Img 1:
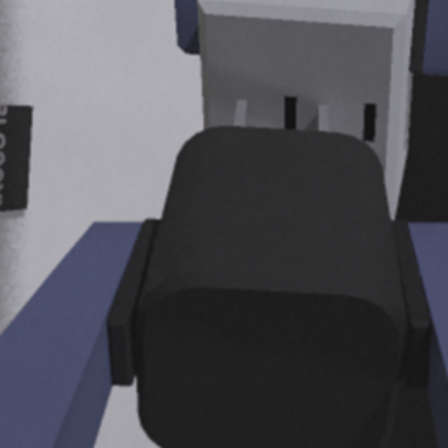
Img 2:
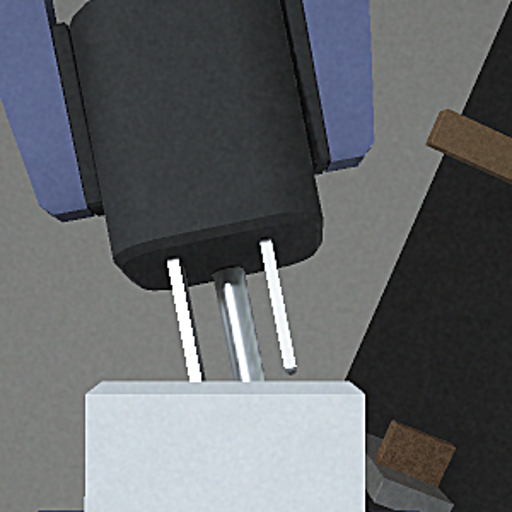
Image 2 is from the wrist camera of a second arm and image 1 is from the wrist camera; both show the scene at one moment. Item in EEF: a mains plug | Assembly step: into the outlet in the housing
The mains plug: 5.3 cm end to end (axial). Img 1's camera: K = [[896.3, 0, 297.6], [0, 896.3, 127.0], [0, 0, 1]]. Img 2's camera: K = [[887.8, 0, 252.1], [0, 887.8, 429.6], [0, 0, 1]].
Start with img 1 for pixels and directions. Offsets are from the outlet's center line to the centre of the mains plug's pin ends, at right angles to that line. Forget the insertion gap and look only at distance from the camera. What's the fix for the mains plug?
Move it toward the camera.
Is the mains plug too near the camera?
No
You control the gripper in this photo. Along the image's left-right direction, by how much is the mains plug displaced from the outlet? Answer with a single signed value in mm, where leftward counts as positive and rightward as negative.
+7.4 mm
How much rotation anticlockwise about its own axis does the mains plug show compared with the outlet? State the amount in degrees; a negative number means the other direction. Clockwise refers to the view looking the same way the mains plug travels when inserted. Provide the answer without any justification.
-3.6
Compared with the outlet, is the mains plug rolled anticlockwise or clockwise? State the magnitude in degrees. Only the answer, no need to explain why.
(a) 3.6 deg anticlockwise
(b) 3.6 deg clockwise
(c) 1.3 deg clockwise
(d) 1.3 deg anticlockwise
b
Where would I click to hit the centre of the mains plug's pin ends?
(279, 147)
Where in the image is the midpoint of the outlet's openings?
(329, 147)
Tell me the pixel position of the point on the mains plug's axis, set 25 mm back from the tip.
(275, 235)
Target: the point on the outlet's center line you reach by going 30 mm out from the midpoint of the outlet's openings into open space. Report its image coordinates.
(292, 253)
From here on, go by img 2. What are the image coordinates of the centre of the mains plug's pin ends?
(248, 385)
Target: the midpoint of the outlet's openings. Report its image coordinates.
(193, 395)
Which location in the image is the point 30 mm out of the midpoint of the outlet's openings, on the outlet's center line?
(193, 186)
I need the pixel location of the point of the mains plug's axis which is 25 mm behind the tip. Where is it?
(215, 215)
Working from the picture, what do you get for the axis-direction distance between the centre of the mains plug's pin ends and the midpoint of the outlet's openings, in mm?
1.5
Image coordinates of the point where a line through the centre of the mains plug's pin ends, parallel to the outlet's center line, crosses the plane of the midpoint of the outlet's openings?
(248, 395)
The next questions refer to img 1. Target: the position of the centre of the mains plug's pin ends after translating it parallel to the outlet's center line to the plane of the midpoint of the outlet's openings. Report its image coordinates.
(281, 143)
